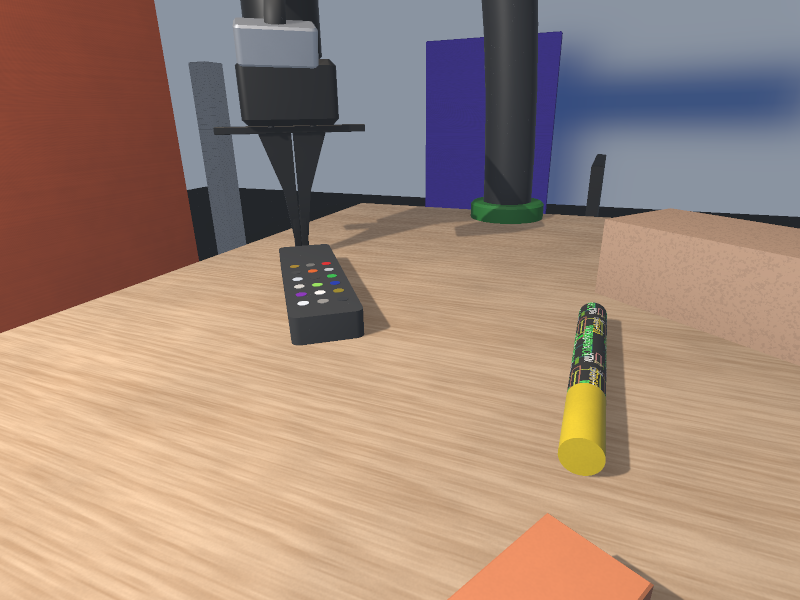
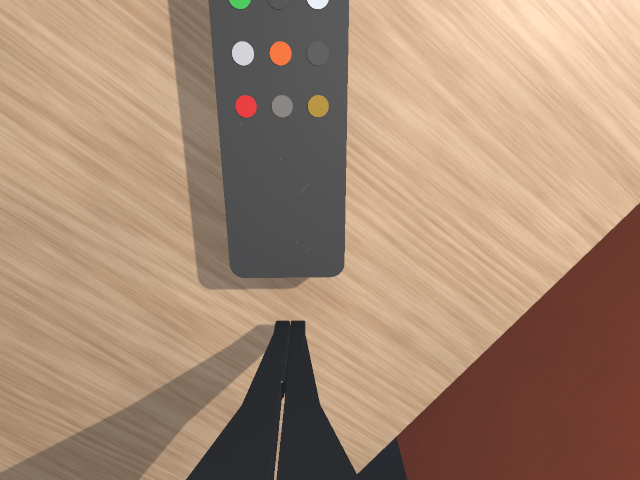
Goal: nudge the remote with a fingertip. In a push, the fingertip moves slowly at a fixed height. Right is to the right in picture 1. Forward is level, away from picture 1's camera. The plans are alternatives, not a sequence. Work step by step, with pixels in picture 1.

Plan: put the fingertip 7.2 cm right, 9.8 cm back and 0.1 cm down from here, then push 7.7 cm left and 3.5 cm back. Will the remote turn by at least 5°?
Center of mass: (314, 284)
Path: (372, 280) to (257, 298)
Looking along the push, its line passes 1.2 cm left of the center of mass.
Pushing on the left turns it clockwise.
Answer: Yes

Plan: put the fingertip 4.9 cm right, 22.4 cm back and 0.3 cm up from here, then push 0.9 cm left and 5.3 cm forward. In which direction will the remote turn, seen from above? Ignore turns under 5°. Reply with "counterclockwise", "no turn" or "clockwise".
Center of mass: (314, 284)
Path: (314, 354) to (314, 313)
The line of the push goes through the center of mass.
That leaves almost no lever to turn it.
Answer: no turn

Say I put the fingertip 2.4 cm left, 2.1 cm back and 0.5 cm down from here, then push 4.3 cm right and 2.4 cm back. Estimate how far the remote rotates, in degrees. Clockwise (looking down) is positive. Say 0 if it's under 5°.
Center of mass: (314, 284)
Path: (272, 258) to (315, 265)
Looking along the push, its line passes 4.8 cm left of the center of mass.
Pushing on the left turns it clockwise.
Answer: 12

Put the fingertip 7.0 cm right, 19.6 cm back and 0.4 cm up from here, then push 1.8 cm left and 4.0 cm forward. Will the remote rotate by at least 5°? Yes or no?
Center of mass: (314, 284)
Path: (360, 330) to (336, 304)
The line of the push goes through the center of mass.
That leaves almost no lever to turn it.
Answer: No

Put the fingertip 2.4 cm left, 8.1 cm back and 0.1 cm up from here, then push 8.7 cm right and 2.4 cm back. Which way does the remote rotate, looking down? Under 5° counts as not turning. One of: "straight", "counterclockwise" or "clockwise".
Center of mass: (314, 284)
Path: (251, 273) to (361, 282)
Looking along the push, its line passes 0.9 cm left of the center of mass.
Pushing on the left turns it clockwise.
Answer: clockwise

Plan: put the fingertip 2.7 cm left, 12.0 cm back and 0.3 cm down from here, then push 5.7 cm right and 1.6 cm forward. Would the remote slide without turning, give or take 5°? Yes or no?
Center of mass: (314, 284)
Path: (232, 295) to (316, 286)
The line of the push goes through the center of mass.
That leaves almost no lever to turn it.
Answer: Yes
